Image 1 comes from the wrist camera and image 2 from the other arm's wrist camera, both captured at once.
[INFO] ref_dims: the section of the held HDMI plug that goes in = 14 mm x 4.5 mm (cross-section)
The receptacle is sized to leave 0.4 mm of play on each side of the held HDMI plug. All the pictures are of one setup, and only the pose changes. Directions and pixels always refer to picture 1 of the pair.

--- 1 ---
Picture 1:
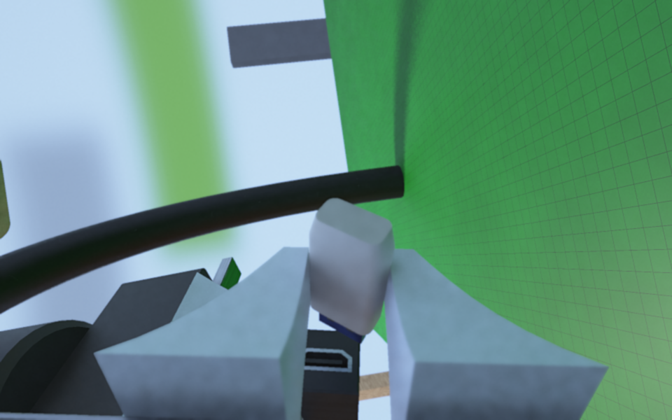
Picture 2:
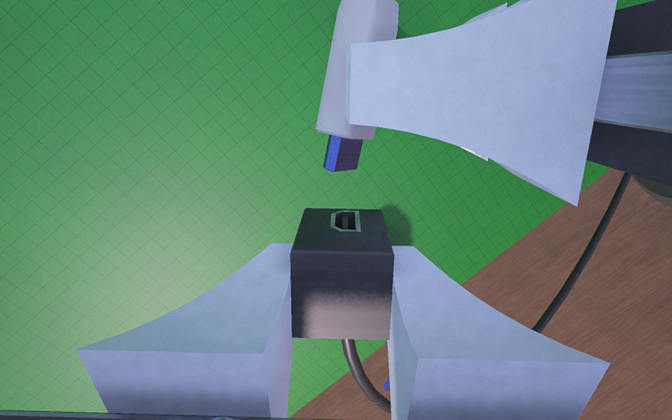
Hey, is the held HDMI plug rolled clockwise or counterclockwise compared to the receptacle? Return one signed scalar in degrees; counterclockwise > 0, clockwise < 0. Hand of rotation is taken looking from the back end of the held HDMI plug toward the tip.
-27

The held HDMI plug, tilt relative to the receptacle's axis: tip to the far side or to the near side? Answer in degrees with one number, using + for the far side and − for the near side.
11

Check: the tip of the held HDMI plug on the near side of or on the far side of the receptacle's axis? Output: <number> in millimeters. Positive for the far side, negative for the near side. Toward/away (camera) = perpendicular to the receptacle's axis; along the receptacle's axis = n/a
1.5

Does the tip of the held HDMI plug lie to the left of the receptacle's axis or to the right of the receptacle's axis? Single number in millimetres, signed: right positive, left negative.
5.9

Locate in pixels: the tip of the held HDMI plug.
(343,326)

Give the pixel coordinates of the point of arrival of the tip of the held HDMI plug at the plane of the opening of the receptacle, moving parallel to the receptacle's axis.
(343,355)

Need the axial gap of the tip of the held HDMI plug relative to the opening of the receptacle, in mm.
12.6

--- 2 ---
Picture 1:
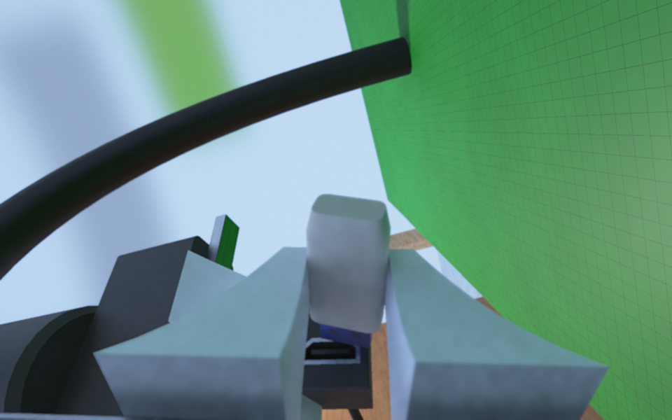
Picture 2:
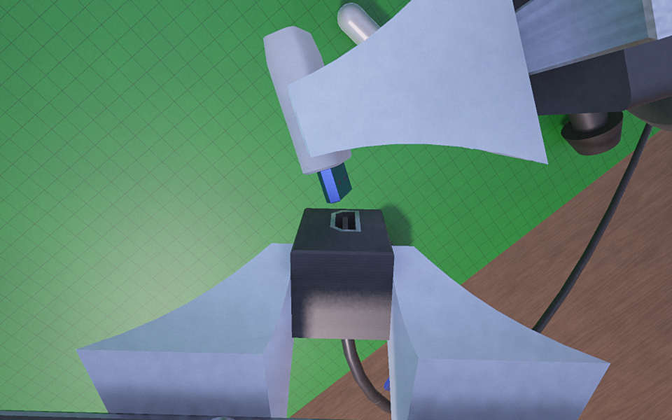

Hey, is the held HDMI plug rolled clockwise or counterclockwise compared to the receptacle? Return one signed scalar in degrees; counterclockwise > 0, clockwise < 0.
-13

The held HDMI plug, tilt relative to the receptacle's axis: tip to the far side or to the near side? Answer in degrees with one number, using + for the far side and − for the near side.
-16

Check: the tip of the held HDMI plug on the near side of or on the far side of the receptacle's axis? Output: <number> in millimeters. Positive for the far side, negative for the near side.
0.2

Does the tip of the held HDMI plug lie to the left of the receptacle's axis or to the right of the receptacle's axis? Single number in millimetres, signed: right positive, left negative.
5.5

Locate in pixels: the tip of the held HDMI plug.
(346,337)

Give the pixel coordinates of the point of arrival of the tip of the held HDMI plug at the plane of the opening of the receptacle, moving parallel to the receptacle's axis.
(348,344)

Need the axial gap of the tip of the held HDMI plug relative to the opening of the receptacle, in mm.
4.8

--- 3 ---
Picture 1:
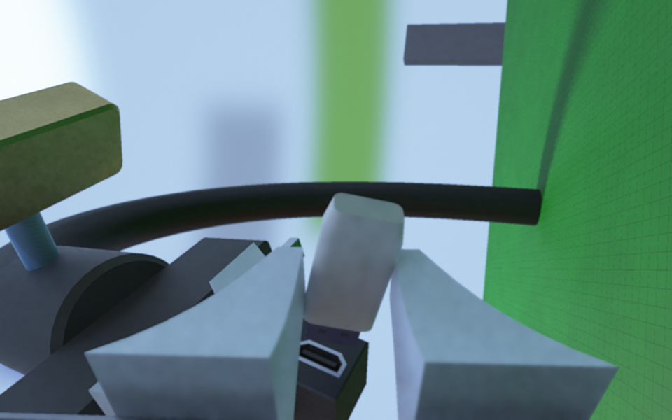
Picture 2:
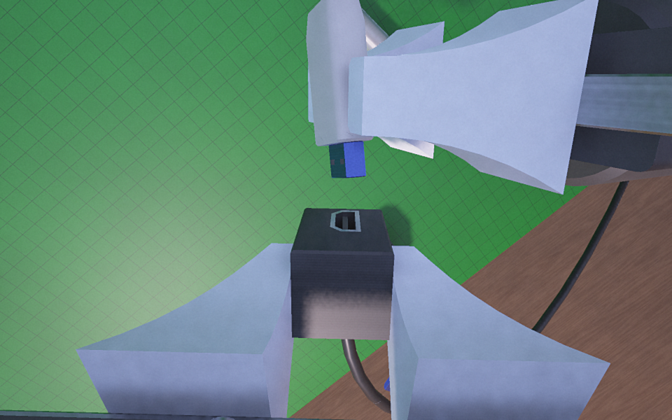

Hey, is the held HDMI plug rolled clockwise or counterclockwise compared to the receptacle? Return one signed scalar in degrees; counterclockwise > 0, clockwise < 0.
25

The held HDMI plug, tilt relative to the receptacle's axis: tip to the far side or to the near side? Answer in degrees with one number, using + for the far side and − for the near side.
0

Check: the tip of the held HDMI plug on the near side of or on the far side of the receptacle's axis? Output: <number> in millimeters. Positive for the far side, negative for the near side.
-2.1

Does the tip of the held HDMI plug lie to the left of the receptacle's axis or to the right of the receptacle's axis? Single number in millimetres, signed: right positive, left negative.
3.5

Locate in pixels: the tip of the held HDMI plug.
(330,337)

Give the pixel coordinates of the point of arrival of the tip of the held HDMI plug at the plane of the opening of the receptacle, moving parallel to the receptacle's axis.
(331,361)

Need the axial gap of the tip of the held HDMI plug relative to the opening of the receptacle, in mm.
10.7
